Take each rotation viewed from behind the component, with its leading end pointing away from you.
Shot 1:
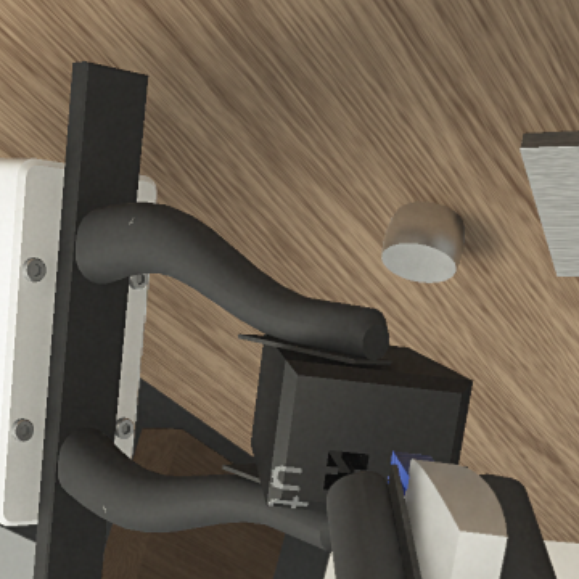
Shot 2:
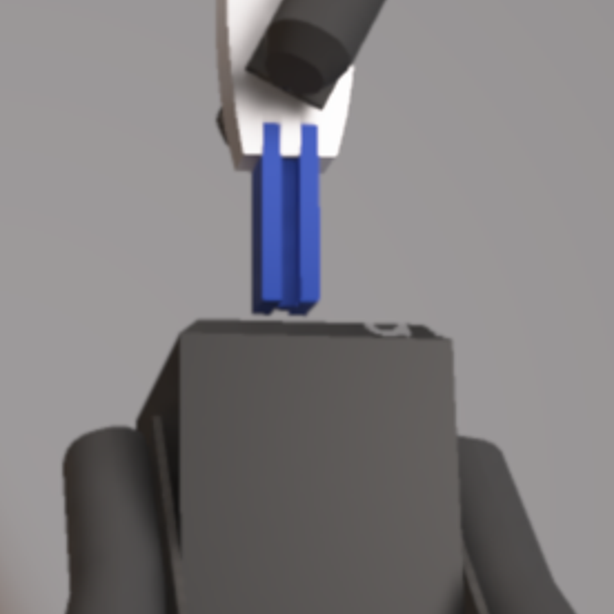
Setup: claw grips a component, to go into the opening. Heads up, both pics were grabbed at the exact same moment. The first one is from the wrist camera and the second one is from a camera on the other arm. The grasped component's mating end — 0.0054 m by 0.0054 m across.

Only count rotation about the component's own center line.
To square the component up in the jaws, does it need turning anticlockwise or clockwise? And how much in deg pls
Anticlockwise, 5°
